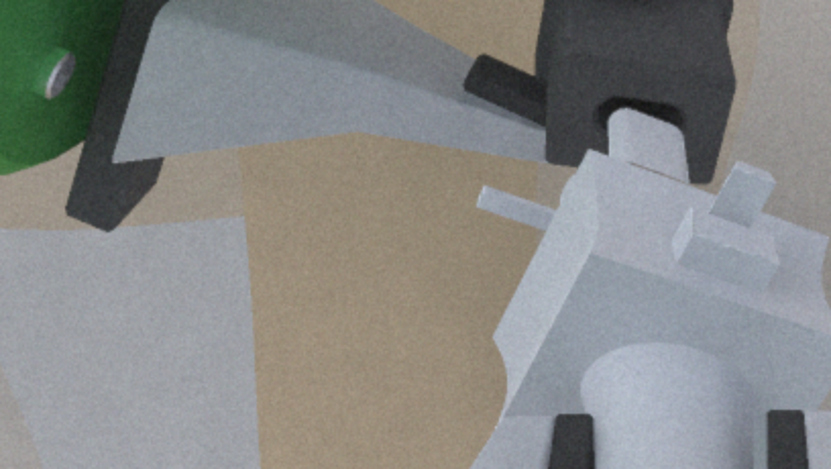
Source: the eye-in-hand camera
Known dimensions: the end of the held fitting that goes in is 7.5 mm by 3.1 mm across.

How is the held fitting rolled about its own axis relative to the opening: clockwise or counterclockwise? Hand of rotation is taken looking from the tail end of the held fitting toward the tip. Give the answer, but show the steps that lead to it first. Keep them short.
Across its tip, its midline runs from (609, 116) to (681, 142)
Matched to the opening, that would run from (606, 124) to (683, 135)
So it's rolled about 14° clockwise
Final answer: Clockwise

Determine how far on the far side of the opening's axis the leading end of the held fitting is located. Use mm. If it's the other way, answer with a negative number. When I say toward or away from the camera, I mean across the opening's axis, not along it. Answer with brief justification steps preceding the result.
Tip at (645, 129), opening at (640, 120)
Gap along the axis ≈ 4.8 mm
Pushed straight in, it lands at (643, 105)
Its miss has a component of 15.5 px towards the camera
Scale that way ≈ 8.89 px/mm
Offset = 15.5 / 8.89 = 1.7 mm
Final answer: -1.7

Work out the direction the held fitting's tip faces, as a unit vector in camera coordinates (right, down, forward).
[-0.09, -0.48, 0.87]
